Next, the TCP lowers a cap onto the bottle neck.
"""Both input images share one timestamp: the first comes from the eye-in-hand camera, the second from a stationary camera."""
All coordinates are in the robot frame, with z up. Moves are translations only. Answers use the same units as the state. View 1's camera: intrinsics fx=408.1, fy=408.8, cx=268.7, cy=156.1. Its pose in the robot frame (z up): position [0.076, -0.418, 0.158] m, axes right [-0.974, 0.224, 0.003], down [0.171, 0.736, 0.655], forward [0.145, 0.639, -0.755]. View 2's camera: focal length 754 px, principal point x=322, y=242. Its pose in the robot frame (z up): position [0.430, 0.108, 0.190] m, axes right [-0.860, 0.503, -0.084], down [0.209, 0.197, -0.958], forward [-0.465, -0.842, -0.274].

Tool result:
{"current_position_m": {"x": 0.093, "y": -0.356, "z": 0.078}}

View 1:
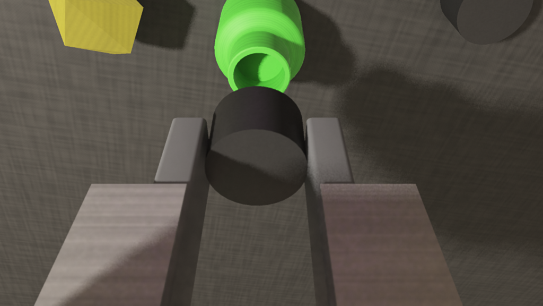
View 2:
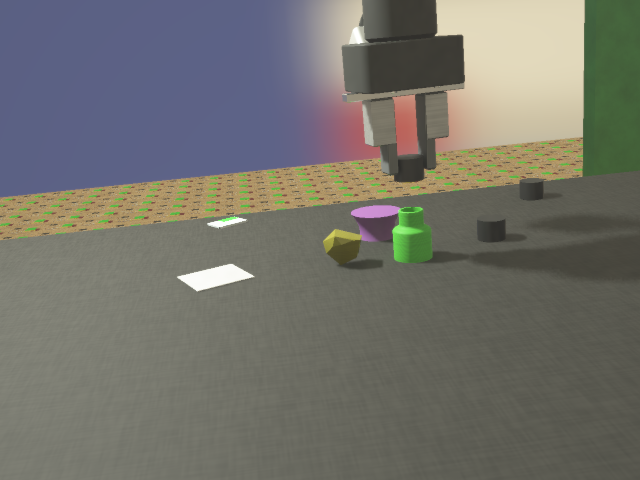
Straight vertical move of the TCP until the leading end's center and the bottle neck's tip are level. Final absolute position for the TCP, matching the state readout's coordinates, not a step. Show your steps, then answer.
Now at {"x": 0.093, "y": -0.356, "z": 0.078}
Move by {"x": 0.000, "y": 0.000, "z": -0.024}
x: 0.093 + 0.000 = 0.093
y: -0.356 + 0.000 = -0.356
z: 0.078 - 0.024 = 0.054
Answer: {"x": 0.093, "y": -0.356, "z": 0.054}
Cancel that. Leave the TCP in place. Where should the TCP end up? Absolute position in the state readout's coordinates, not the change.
{"x": 0.093, "y": -0.356, "z": 0.078}
